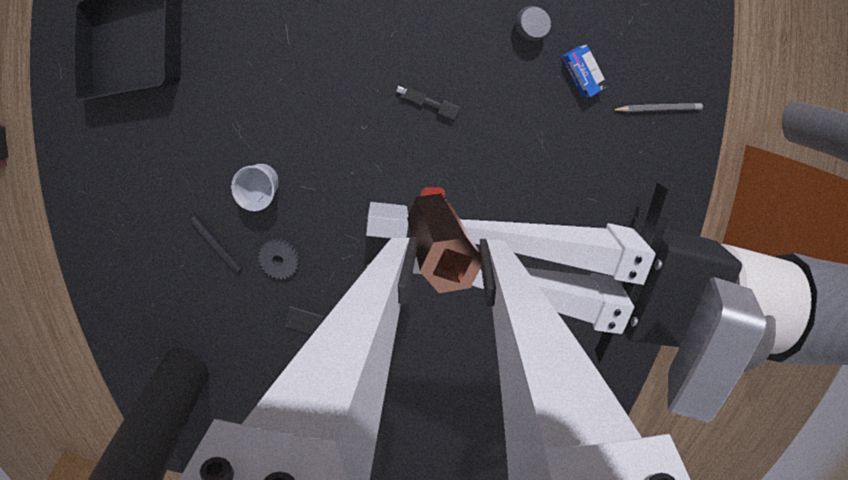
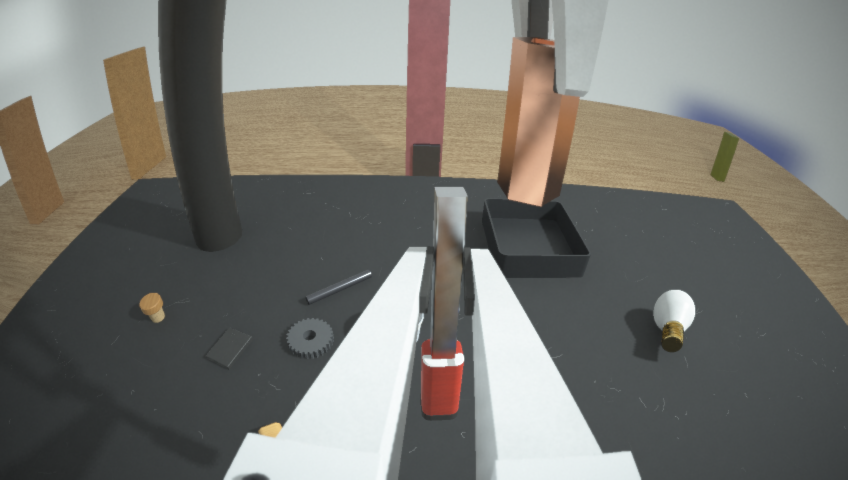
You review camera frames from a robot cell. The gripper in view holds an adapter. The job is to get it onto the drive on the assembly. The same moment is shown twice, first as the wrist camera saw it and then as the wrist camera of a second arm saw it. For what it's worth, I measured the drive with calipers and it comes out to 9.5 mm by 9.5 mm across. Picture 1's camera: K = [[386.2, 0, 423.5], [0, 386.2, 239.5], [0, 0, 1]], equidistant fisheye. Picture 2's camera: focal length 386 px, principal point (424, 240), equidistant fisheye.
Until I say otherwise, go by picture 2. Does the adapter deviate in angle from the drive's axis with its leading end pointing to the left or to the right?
Left
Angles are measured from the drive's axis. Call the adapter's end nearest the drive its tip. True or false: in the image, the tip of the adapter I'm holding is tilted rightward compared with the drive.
False
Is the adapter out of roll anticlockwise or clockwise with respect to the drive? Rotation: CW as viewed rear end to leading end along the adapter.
Clockwise
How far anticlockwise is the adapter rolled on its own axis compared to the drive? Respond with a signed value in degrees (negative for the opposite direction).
-24
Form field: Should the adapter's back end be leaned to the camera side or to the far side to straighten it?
The back end should be leaned 11° to the far side.
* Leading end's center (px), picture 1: (431, 214)
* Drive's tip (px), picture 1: (423, 264)
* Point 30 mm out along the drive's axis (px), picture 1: (418, 300)
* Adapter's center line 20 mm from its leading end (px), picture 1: (438, 233)
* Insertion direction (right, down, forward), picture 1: [0.07, -0.39, 0.92]
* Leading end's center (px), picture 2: (528, 189)
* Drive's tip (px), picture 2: (450, 191)
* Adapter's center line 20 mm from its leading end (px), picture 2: (538, 131)
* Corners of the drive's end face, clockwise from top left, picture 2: (434, 186), (463, 186), (467, 196), (437, 196)
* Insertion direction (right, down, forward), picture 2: [-0.01, 0.89, 0.45]
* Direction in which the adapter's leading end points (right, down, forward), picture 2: [-0.02, 0.79, 0.61]
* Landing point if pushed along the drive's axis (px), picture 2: (527, 195)
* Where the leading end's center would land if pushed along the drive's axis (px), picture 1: (431, 213)
